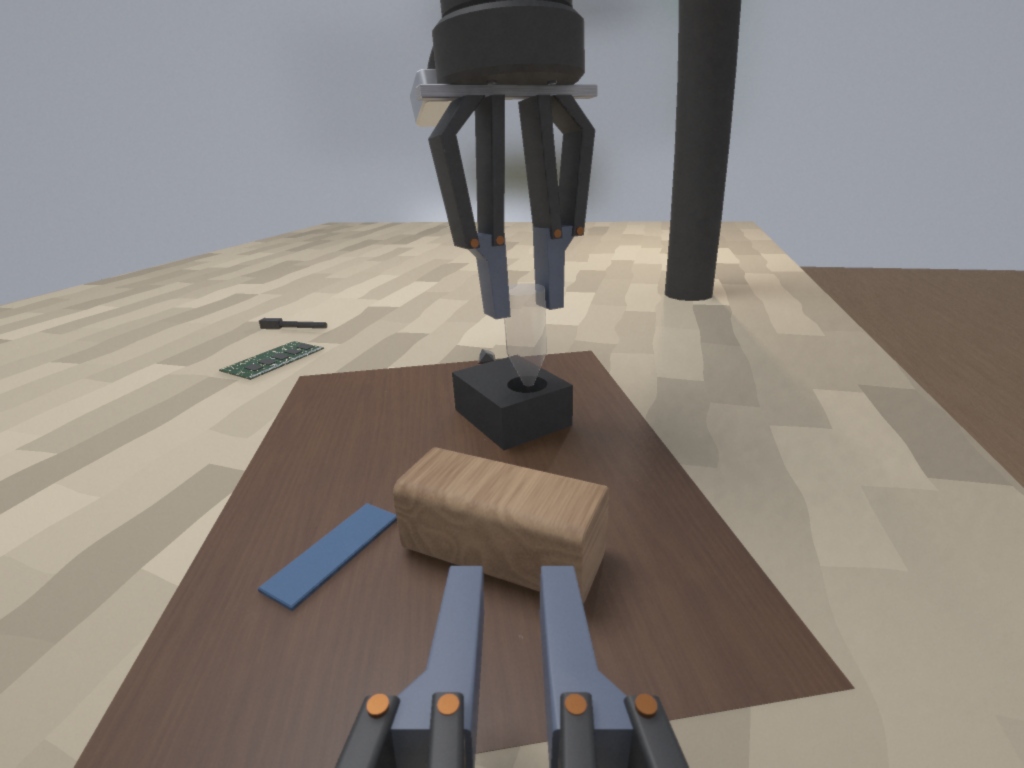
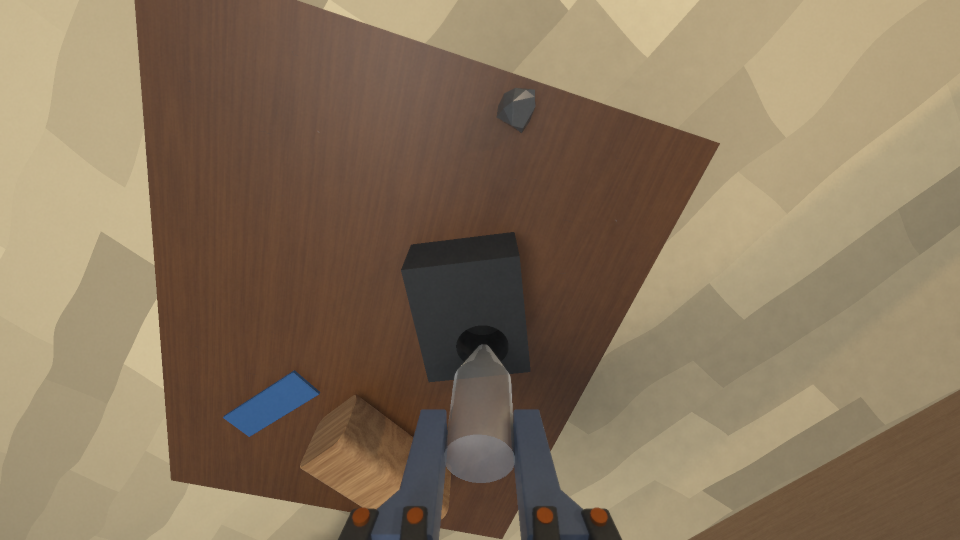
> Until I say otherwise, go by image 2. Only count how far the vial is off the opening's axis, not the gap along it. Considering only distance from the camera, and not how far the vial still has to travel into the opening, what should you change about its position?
Move it closer to the camera
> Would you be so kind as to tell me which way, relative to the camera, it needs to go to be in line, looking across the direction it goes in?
Toward the camera
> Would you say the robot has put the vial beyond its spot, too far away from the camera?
Yes
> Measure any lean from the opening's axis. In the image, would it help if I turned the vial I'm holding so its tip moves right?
No
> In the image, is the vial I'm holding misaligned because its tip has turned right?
Yes
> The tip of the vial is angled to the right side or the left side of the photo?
It is angled to the right side.
